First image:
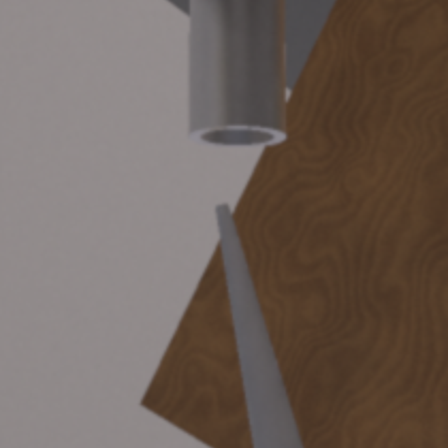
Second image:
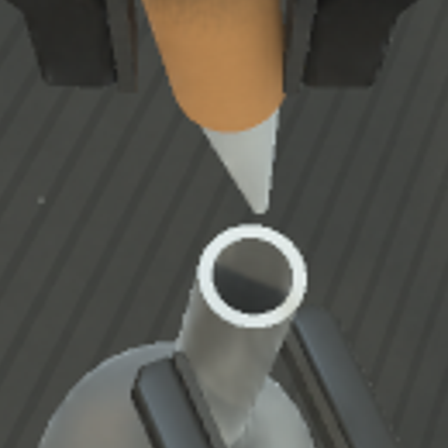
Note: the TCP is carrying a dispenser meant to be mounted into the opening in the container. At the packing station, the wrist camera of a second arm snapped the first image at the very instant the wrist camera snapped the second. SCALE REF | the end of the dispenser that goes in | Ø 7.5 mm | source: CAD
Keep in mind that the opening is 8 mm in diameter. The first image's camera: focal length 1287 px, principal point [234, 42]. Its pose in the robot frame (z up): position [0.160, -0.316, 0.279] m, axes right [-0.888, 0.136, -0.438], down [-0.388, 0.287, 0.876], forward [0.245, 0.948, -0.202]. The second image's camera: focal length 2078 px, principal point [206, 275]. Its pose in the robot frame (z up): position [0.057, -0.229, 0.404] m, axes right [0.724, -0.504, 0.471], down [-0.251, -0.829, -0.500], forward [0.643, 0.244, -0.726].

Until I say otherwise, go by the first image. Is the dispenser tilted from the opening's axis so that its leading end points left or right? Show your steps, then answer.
Leading end at [221, 206]
20 mm back along its center line: [264, 388]
If it were straight, that would be at [221, 395]
The difference has a component of 43.0 px right
At about 9.58 px/mm, that's 43.0 / 9.58 = 4.5 mm
Its rear end leans asin(4.5 / 20) = 13° that way, so its leading end points left
Final answer: Left
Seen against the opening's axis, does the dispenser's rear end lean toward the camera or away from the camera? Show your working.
If it were straight, the dispenser would be seen about 80° from end-on
It's seen about 75° from end-on
Its rear end leans 80 - 75 = 5° toward the camera, so its leading end points away from the camera
Final answer: Toward
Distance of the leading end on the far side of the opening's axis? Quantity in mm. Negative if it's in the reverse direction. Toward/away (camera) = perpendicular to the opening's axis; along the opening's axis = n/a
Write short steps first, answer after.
The first image: leading end at [221, 206], opening at [237, 137]
The second image: leading end at [259, 206], opening at [252, 276]
Let g be the gap along the axis, d the offset away from the first image's camera, and s the offset to the right in the first image
s ≈ -1.7 mm
In the first image it looks 7.5 mm out along the axis: 0.98 g + 0.22 d = 7.5
In the second image it looks -1.6 mm across the axis (right is positive): -0.66 d - 0.75 s = -1.6
Solving: g = 6.7 mm, d = 4.4 mm
Final answer: 4.4
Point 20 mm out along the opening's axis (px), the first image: [237, 326]
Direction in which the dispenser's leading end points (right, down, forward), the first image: [-0.22, -0.90, 0.37]
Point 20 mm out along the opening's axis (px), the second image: [280, 199]
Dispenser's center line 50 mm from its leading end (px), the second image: [227, 63]
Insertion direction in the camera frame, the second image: [-0.10, 0.34, 0.94]
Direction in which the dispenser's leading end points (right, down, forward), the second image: [0.07, 0.17, 0.98]
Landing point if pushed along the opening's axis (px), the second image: [251, 231]
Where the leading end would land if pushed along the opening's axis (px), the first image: [221, 145]
